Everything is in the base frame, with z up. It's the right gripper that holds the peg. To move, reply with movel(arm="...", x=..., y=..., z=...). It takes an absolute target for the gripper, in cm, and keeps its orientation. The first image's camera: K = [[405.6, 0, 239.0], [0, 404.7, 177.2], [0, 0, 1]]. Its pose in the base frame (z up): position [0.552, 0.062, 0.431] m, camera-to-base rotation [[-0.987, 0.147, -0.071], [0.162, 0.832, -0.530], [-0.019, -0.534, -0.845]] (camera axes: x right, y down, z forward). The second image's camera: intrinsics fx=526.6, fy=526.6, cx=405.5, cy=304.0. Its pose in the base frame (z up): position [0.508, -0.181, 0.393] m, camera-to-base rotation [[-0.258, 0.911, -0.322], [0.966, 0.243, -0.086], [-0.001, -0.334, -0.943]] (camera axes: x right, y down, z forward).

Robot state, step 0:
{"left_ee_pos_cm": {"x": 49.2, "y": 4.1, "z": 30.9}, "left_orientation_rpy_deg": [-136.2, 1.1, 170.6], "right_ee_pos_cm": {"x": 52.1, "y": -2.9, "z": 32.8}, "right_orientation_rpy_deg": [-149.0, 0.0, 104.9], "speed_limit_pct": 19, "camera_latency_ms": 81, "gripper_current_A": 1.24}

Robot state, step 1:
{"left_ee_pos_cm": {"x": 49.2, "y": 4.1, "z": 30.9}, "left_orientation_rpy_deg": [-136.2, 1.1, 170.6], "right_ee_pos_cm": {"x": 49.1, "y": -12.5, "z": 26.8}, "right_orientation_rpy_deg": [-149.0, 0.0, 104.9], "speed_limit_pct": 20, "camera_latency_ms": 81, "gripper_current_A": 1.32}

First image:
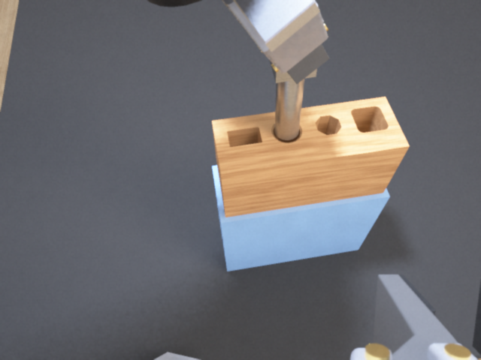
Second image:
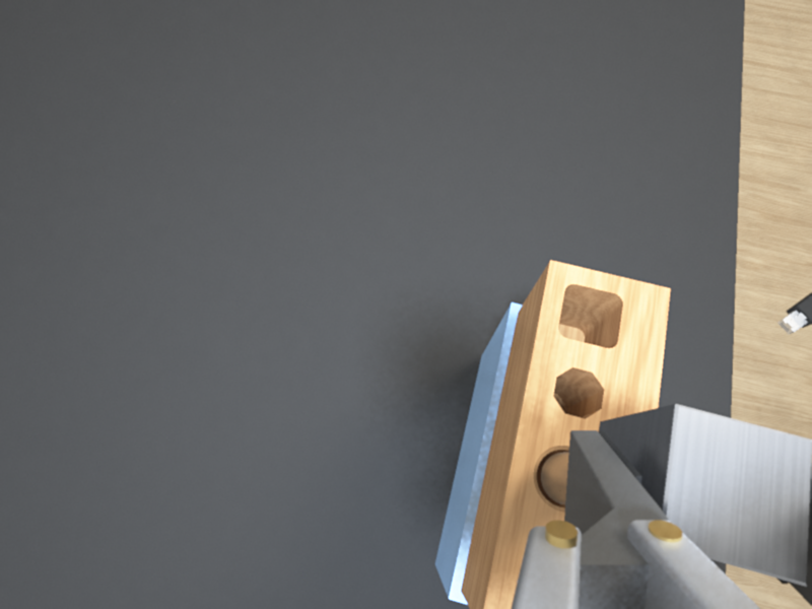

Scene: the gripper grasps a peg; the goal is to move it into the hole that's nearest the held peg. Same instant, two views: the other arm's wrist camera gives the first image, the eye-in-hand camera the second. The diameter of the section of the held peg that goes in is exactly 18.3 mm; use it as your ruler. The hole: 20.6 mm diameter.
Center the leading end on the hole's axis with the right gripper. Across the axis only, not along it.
movel(arm="right", x=49.1, y=-12.5, z=26.8)

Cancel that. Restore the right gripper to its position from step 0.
movel(arm="right", x=52.1, y=-2.9, z=32.8)

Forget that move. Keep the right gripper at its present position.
movel(arm="right", x=49.1, y=-12.5, z=26.8)
